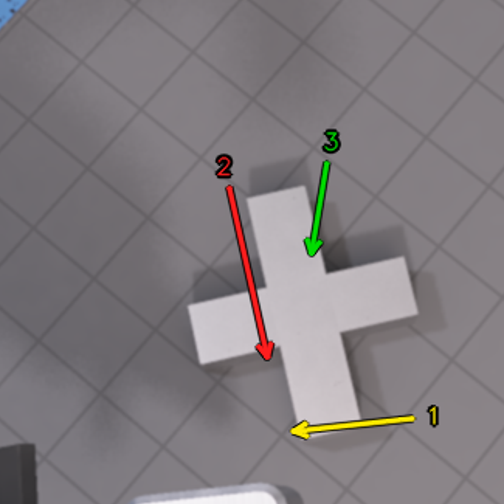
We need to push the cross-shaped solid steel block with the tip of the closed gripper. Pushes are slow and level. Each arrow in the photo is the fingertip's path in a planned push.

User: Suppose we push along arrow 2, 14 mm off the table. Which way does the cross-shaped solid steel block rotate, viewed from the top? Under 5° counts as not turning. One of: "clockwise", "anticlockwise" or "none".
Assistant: anticlockwise
